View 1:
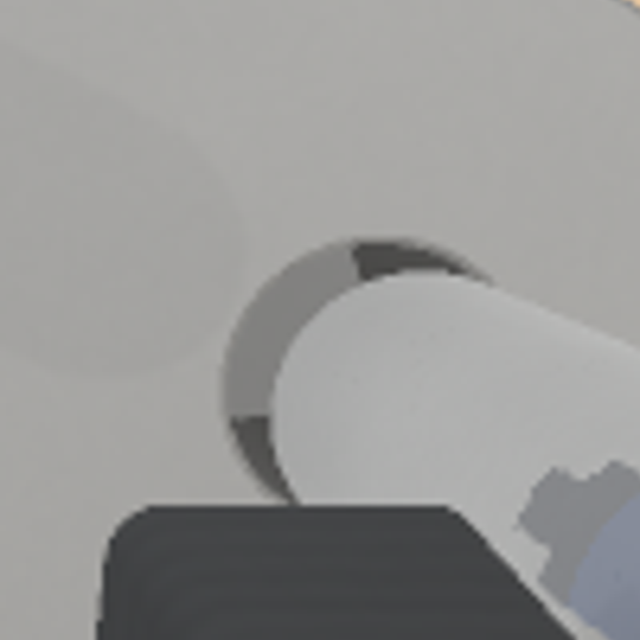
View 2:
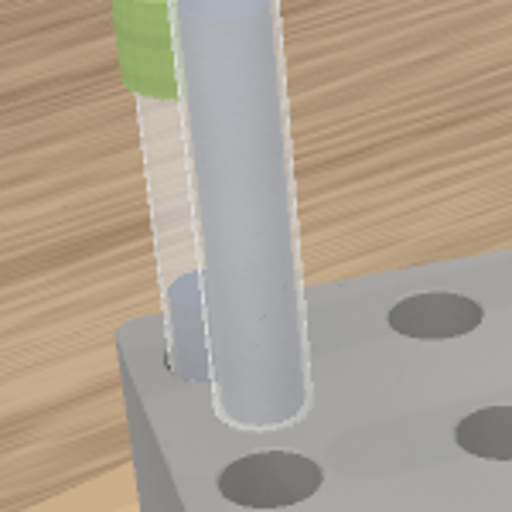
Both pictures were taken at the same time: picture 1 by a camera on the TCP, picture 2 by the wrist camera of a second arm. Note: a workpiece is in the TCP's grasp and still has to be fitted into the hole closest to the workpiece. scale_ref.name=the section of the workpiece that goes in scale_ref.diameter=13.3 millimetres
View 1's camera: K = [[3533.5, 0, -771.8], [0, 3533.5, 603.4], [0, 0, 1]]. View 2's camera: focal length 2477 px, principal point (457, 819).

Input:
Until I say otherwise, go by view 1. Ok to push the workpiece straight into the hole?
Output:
Yes. It's lined up and straight, so slide it straight in.
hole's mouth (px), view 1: (375, 387)
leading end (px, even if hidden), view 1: (413, 411)
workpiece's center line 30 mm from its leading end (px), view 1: (557, 505)
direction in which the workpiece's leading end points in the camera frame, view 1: [0.14, -0.17, 0.97]
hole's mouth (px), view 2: (270, 477)
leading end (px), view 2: (264, 410)
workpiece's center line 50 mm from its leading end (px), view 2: (229, 56)
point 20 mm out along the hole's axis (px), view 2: (257, 350)
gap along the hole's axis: 10.7 mm
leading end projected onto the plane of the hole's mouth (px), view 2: (270, 477)
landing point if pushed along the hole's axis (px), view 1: (373, 385)
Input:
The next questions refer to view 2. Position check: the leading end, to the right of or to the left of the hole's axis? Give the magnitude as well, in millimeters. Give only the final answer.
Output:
right, 0.1 mm
